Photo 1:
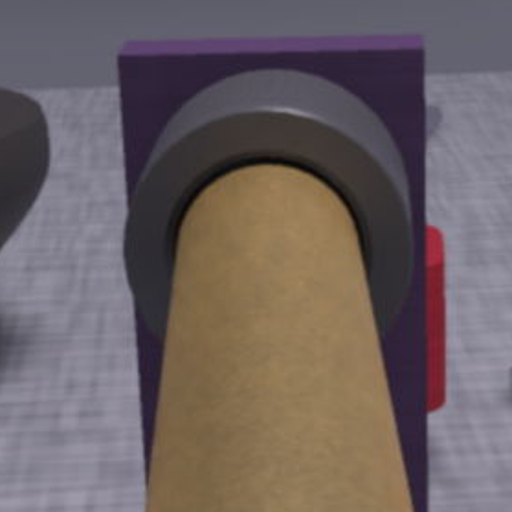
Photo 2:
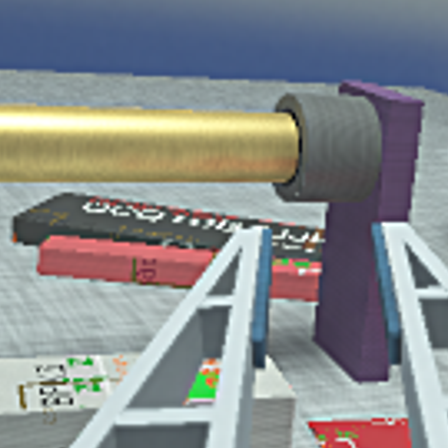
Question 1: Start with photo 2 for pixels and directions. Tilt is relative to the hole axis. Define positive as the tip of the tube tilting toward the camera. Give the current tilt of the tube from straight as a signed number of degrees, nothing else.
-3
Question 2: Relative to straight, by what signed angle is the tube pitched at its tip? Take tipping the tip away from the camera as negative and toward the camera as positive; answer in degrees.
-3°
